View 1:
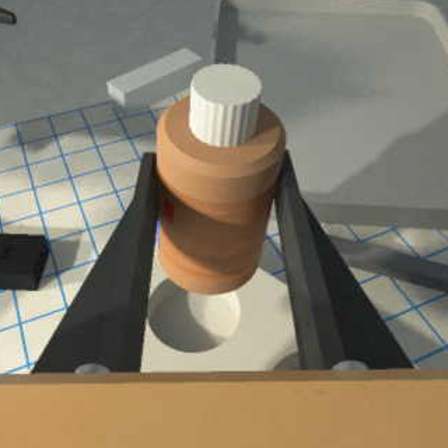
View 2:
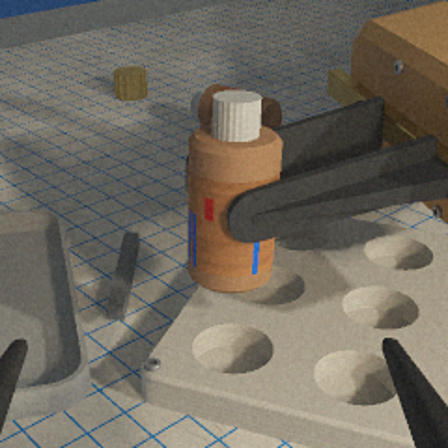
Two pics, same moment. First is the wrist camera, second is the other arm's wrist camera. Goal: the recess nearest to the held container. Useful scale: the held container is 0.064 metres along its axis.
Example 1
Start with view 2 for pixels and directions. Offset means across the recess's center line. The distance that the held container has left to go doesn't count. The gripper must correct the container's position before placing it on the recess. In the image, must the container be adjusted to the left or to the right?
To the right
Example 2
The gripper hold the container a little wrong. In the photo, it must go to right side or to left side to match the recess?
Right side
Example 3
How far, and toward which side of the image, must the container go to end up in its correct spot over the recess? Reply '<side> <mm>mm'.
right 2.2mm
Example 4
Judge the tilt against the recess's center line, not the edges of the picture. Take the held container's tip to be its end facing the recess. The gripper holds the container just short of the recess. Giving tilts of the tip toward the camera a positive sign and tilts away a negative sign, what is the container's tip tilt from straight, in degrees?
+3°
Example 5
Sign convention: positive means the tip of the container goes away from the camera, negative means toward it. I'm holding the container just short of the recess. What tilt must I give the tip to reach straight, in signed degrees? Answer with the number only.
3
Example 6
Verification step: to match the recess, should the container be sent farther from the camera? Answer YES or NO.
NO
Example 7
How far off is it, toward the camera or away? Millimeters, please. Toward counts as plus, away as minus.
-4.7 mm
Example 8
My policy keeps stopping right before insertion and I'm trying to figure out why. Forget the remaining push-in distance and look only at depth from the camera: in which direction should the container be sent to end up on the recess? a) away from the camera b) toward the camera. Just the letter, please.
b
